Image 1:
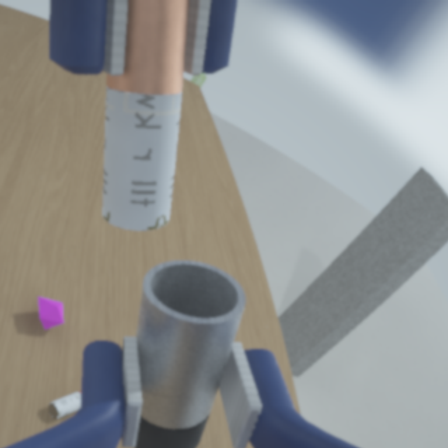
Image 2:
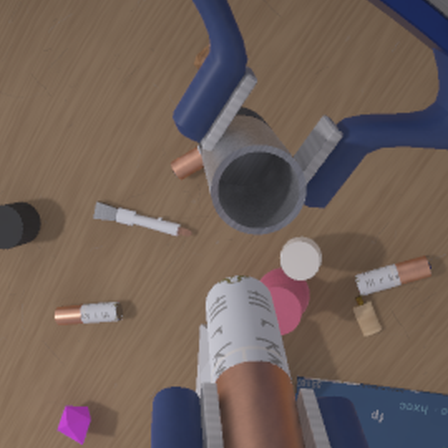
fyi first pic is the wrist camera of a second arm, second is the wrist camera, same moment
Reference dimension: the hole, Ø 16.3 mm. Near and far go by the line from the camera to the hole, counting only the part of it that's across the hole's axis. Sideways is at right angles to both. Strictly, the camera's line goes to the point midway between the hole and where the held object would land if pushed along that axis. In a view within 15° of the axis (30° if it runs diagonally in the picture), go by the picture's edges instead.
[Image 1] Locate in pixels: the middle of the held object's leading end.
(135, 217)

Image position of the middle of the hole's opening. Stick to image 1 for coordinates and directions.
(195, 289)

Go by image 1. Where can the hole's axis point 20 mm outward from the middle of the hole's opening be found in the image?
(214, 190)

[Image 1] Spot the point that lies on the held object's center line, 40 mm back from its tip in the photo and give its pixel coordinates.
(147, 29)

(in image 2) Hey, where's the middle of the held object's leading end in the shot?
(239, 303)

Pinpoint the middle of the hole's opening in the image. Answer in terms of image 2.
(259, 190)

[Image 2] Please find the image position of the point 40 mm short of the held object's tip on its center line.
(259, 439)

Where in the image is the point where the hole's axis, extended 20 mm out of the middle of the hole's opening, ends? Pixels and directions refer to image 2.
(276, 229)

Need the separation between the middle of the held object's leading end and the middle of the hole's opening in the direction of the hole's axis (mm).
1.4 mm

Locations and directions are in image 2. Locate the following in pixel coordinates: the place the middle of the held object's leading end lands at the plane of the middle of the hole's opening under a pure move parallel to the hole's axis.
(238, 299)

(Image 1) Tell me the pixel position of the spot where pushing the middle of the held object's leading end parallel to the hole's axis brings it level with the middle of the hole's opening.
(135, 223)

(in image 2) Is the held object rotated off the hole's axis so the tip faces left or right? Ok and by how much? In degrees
right, 2.0°

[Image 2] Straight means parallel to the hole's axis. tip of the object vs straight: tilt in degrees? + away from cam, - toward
-3.2°

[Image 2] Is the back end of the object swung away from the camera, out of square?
Yes

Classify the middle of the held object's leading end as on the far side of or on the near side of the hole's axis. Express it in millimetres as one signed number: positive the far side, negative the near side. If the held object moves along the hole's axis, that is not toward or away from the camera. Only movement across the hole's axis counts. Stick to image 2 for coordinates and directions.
22.6

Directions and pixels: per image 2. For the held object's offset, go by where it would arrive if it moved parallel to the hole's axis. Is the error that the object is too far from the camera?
Yes

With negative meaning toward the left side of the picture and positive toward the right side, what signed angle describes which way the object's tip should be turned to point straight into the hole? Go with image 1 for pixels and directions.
-1.7°

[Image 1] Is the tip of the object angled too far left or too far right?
Too far right
